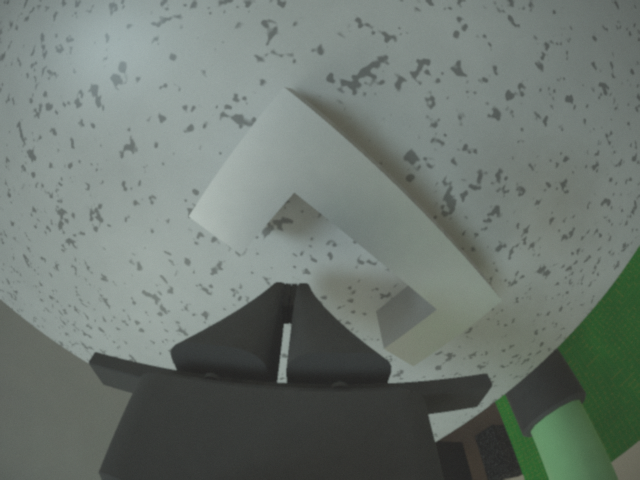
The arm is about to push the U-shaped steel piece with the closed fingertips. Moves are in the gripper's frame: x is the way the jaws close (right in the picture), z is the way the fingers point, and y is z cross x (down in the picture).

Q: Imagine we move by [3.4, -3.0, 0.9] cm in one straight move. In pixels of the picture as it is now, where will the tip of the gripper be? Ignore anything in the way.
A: [377, 221]

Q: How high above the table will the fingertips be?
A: 1.1 cm

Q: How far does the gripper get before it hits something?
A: About 2.6 cm

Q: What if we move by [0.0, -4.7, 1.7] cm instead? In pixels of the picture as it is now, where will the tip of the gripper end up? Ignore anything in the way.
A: [294, 173]
